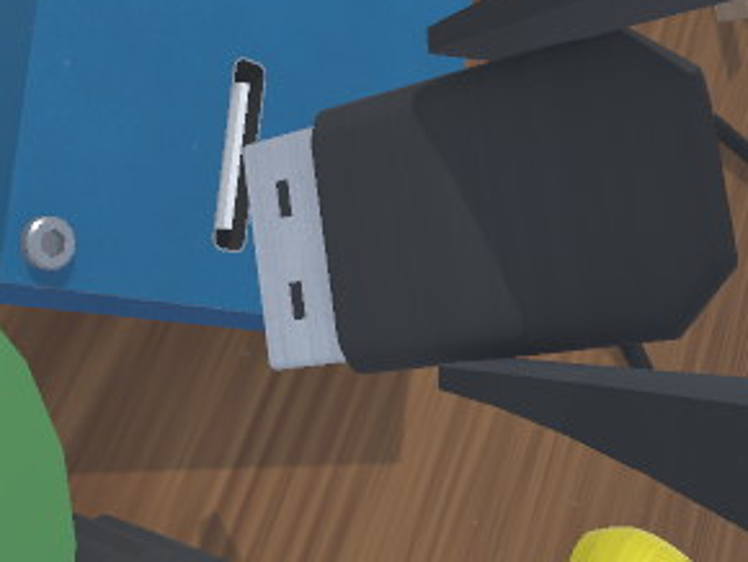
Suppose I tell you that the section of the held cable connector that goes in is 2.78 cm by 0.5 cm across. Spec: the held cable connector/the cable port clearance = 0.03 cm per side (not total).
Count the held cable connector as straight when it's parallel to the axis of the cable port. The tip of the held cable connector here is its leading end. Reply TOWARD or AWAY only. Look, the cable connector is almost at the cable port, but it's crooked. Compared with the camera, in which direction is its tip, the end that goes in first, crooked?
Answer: TOWARD
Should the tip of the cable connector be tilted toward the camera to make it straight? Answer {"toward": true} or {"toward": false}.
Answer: {"toward": false}
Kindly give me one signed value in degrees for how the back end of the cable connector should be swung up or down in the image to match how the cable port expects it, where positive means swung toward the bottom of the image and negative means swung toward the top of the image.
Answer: +10°
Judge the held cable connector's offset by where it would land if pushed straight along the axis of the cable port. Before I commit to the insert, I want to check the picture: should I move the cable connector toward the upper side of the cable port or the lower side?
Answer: Move it toward the upper side in the picture.
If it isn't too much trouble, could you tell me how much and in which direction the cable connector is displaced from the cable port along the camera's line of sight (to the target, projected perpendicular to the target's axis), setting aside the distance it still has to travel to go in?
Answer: 14.5 mm toward the camera
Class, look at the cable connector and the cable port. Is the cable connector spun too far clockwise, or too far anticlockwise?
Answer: anticlockwise
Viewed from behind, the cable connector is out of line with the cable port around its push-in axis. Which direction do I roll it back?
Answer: Clockwise
